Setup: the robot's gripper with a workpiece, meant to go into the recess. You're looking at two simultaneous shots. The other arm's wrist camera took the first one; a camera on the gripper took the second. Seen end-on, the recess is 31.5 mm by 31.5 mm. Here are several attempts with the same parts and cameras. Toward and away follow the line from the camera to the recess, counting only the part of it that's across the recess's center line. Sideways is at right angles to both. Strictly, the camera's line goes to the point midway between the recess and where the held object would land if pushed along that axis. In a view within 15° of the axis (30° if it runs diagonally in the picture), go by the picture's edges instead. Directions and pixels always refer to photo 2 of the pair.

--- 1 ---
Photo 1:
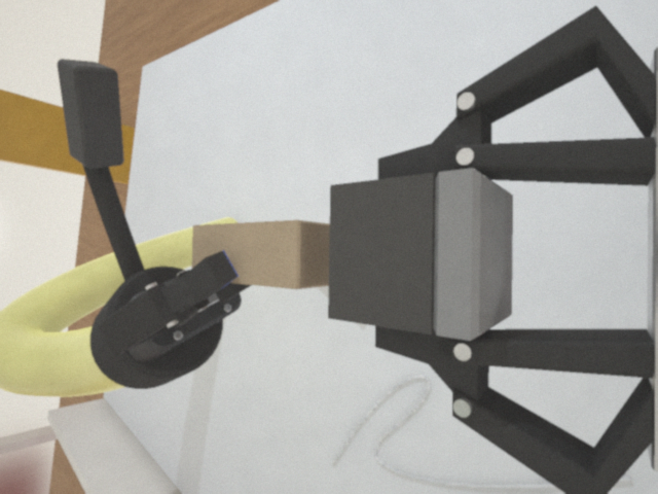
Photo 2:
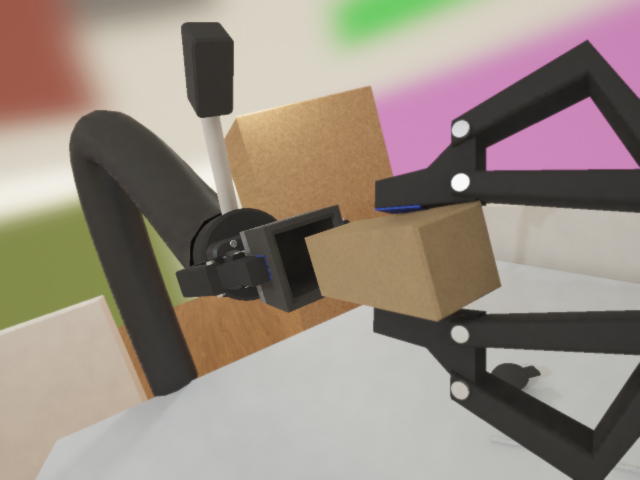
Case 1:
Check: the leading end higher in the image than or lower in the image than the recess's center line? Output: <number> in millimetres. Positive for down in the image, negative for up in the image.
0.2

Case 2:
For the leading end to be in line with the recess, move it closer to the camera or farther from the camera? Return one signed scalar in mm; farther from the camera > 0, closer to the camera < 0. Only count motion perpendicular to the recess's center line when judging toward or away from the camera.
-1.4

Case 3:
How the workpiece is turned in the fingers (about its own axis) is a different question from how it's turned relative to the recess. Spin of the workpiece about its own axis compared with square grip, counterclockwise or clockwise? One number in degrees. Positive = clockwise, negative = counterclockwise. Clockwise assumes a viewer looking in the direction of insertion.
-19

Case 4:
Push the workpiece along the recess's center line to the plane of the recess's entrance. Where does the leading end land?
(317, 257)

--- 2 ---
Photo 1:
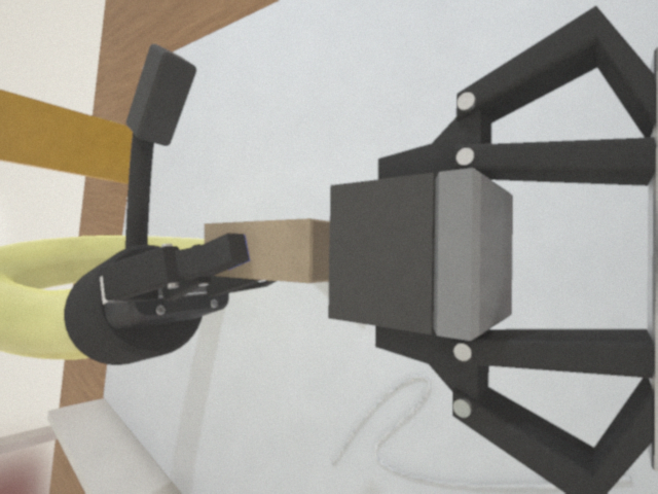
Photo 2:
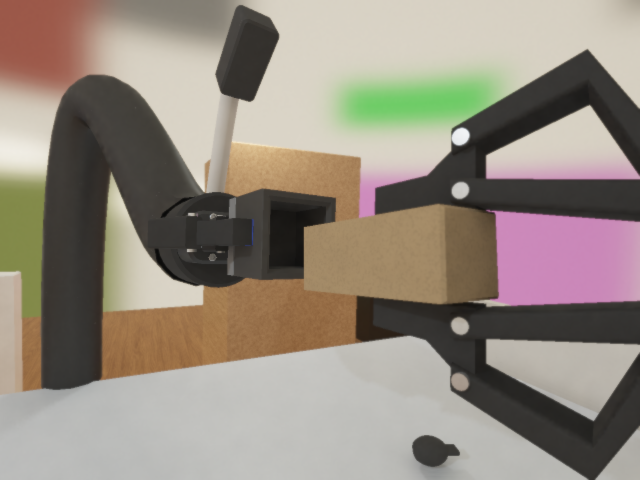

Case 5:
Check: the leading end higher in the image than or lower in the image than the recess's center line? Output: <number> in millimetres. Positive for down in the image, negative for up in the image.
10.5

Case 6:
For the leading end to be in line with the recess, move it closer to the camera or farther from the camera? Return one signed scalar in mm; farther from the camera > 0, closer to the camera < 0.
0.6

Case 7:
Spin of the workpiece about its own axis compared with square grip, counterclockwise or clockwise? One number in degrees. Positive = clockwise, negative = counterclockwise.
0

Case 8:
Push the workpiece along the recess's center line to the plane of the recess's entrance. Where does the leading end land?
(300, 257)

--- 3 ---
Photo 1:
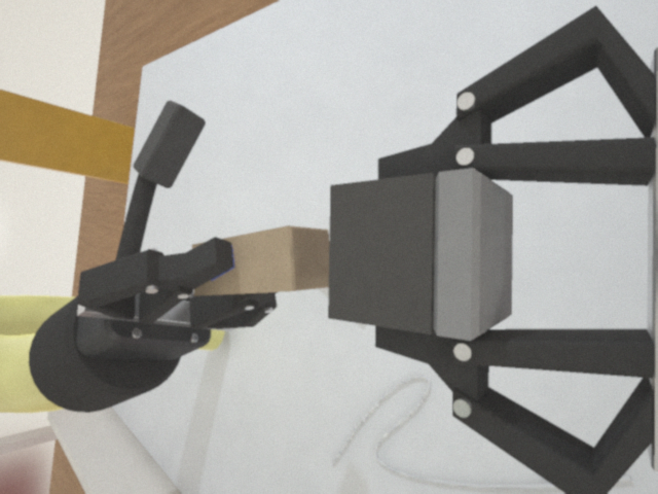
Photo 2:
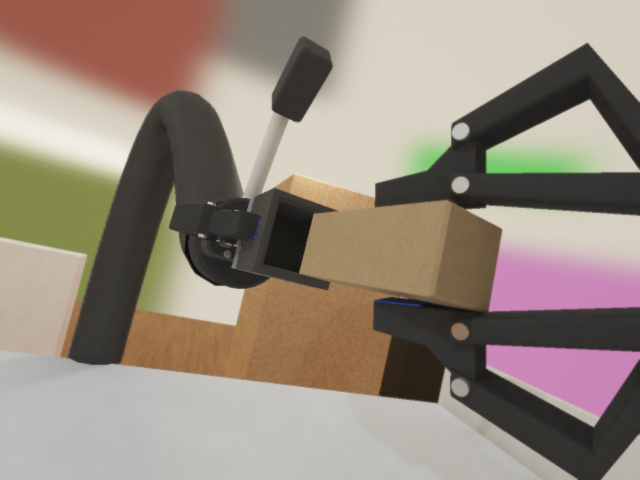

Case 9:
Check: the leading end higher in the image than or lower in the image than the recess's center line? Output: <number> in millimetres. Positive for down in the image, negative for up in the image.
5.2

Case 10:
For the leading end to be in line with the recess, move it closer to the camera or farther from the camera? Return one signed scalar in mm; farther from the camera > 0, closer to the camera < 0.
-1.2

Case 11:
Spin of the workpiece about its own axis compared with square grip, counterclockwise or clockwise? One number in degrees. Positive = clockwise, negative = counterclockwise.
13

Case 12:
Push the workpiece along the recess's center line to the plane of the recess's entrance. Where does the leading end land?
(304, 251)

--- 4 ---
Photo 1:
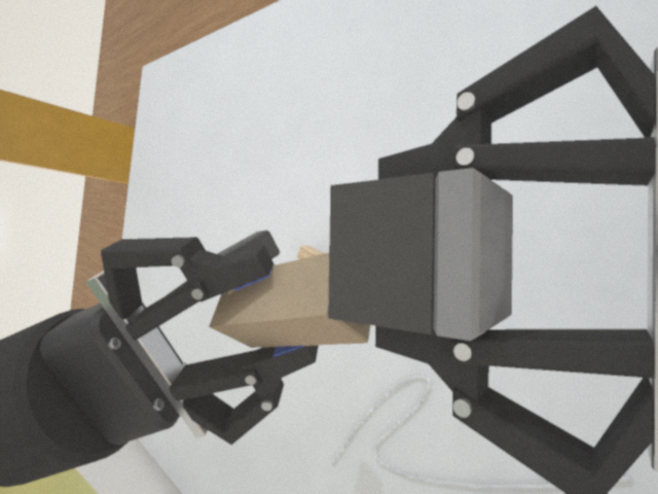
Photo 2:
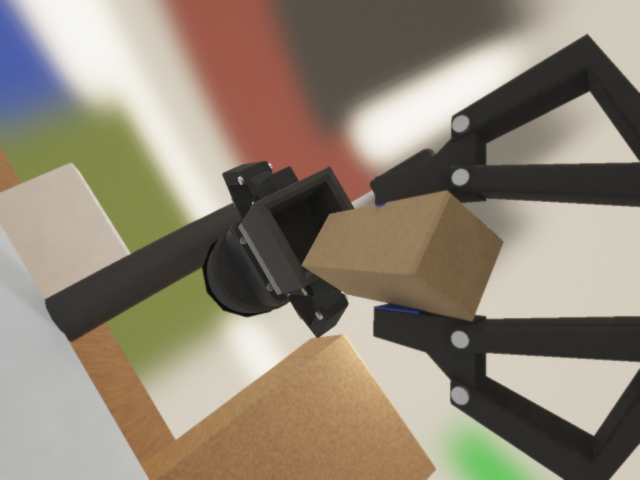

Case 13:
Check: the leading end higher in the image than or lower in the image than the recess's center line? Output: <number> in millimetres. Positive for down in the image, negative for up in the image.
16.1

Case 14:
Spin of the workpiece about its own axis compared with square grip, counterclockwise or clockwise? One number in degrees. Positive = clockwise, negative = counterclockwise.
30

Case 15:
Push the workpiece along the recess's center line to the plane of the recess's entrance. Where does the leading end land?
(334, 256)
